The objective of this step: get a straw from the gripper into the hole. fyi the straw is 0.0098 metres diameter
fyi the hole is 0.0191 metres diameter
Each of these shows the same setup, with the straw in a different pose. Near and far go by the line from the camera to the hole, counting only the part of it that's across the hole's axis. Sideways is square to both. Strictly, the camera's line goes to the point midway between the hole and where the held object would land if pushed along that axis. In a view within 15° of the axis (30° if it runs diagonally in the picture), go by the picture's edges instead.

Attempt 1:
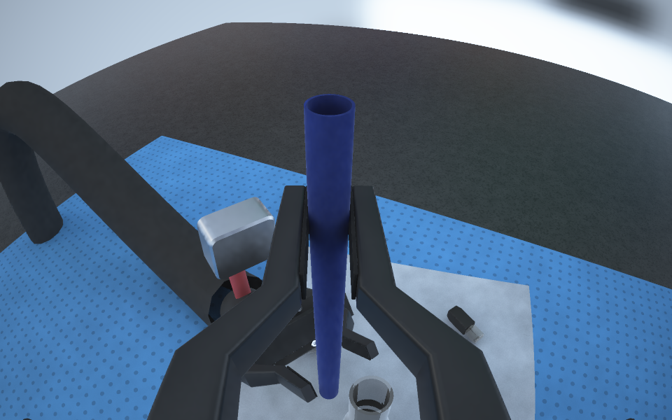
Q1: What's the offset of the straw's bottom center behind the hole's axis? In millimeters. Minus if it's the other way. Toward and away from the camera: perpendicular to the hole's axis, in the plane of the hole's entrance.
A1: +0.6
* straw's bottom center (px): (328, 390)
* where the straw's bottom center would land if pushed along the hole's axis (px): (329, 392)

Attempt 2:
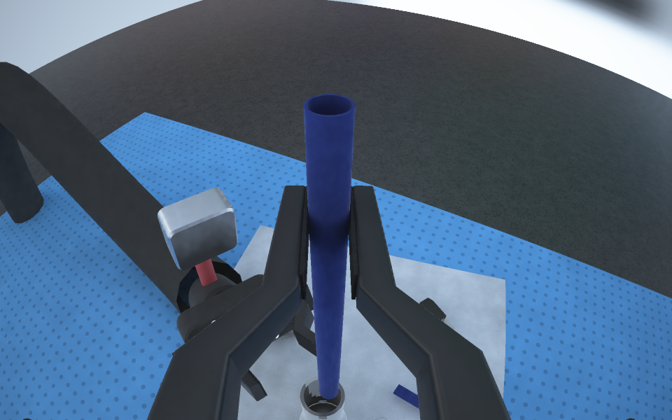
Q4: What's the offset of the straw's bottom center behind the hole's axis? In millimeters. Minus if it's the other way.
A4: +2.1
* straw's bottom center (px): (328, 390)
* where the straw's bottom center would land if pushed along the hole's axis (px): (328, 392)

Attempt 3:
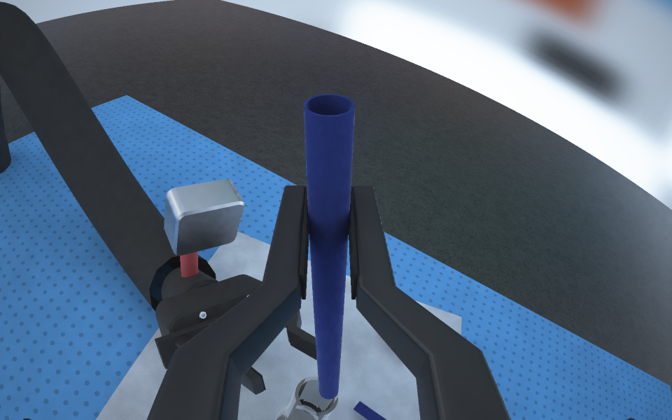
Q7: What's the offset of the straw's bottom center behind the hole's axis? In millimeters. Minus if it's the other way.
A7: +2.7
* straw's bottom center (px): (328, 390)
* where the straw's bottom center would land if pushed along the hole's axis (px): (325, 395)

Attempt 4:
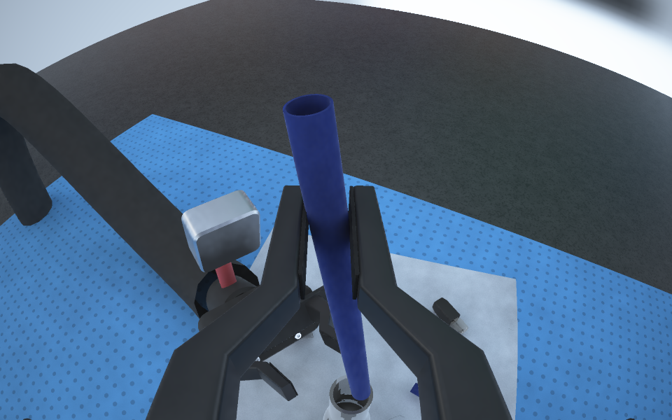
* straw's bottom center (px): (361, 391)
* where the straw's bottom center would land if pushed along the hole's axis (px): (360, 395)

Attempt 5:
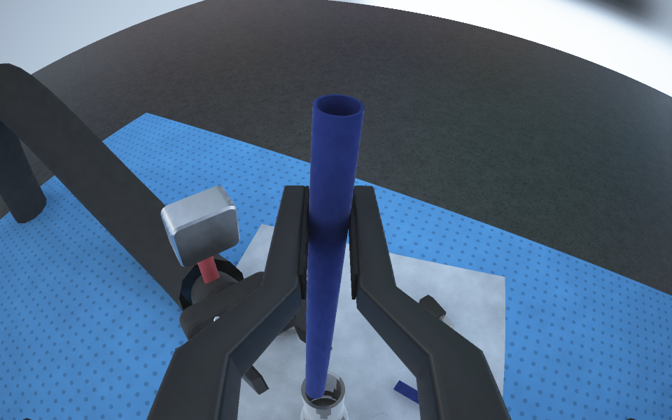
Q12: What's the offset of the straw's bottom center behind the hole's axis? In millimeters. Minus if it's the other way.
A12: -1.5
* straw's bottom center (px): (315, 390)
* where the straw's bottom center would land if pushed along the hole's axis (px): (315, 392)

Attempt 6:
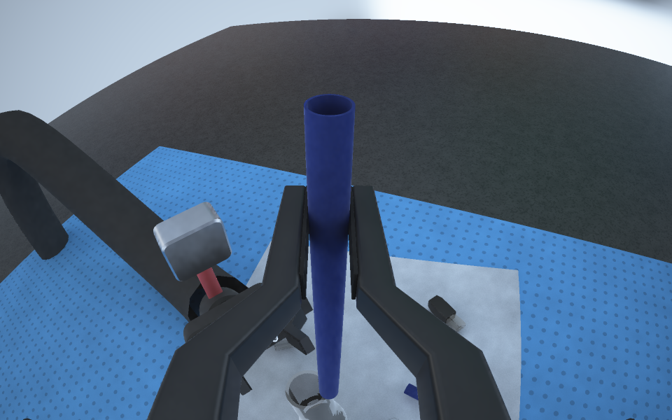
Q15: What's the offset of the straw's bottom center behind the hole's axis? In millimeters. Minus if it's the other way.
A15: -6.4
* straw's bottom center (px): (328, 390)
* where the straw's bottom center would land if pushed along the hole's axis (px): (329, 392)

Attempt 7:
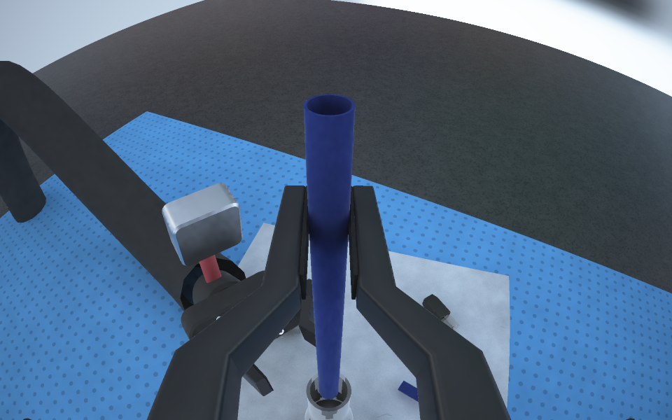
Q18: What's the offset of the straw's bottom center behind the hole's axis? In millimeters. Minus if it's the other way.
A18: 0.0
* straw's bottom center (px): (328, 390)
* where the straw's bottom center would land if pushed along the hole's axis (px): (328, 390)

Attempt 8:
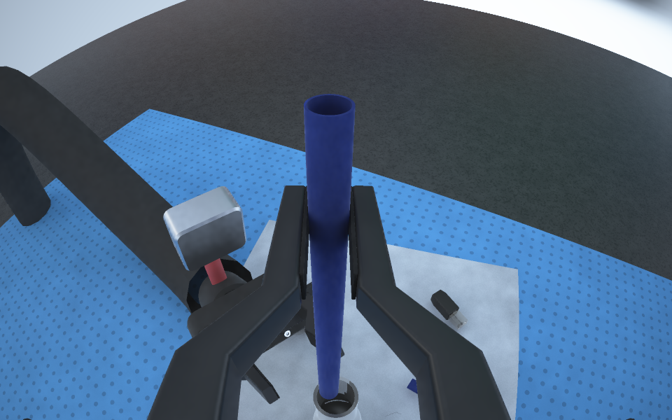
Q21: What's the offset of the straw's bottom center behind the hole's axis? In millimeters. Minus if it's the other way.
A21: +3.5
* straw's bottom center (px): (328, 390)
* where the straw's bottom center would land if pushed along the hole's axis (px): (328, 390)
